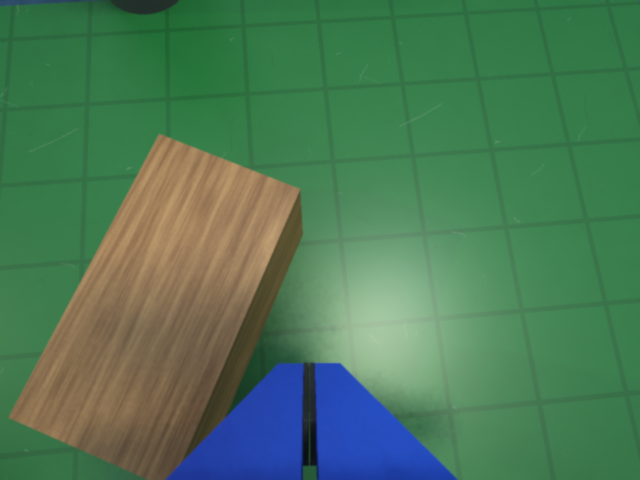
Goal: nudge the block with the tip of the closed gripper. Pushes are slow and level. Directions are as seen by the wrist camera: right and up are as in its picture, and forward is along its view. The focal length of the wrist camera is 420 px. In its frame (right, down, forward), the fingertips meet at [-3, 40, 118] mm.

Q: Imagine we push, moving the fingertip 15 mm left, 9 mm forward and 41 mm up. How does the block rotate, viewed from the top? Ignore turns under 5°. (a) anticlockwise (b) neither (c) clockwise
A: a
